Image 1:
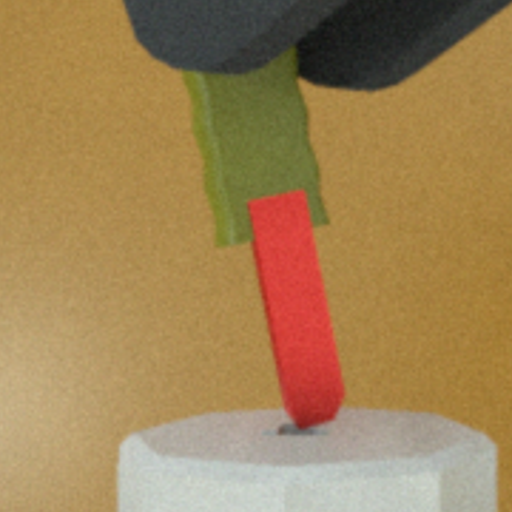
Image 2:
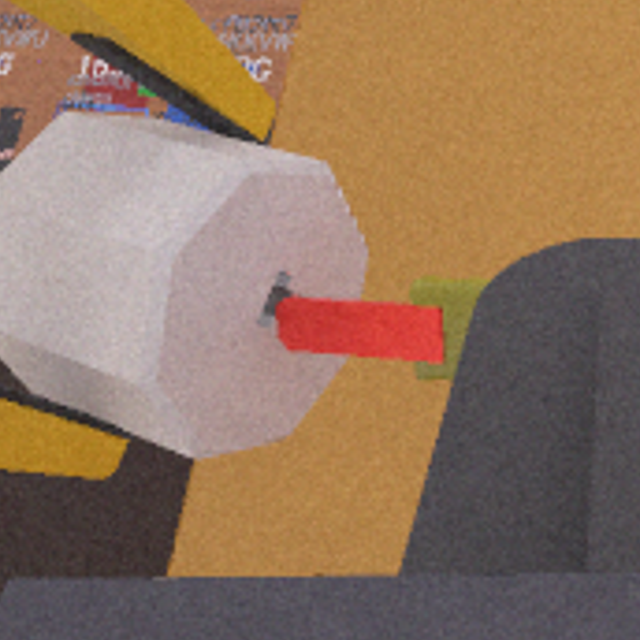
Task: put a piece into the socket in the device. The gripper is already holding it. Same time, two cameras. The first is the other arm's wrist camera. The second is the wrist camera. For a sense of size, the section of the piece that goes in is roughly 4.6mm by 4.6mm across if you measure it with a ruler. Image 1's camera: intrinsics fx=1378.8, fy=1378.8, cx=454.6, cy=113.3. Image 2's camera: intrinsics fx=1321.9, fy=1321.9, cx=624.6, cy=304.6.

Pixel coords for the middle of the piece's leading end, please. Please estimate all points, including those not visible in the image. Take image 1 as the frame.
[311, 423]
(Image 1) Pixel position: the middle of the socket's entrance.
[296, 429]
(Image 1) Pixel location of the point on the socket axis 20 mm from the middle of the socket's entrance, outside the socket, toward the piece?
[298, 167]
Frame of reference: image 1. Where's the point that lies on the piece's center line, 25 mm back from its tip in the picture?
[247, 104]
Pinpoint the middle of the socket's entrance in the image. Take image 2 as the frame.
[285, 305]
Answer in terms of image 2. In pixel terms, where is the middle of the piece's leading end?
[286, 318]
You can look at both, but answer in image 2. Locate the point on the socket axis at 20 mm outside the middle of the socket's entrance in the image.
[469, 365]
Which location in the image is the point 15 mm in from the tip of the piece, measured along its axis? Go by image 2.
[429, 328]
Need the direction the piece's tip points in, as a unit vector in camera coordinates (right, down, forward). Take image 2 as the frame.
[-0.91, -0.05, 0.42]
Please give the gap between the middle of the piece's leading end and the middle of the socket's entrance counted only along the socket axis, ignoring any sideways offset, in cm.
0.04 cm
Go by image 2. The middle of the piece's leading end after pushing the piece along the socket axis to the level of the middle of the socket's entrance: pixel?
[283, 317]
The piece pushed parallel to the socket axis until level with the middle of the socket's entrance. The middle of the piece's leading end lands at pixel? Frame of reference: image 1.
[311, 428]
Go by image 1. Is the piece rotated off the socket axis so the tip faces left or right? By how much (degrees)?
right, 12°
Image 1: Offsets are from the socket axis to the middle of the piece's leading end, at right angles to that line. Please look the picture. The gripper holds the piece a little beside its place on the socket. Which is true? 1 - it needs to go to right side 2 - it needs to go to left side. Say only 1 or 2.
2
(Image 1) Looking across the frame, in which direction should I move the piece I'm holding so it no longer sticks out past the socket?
To the left.
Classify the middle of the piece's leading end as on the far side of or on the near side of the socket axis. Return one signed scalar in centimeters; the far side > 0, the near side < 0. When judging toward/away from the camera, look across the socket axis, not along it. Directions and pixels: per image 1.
0.02
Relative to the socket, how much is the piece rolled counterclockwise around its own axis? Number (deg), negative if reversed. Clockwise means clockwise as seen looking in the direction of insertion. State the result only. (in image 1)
29
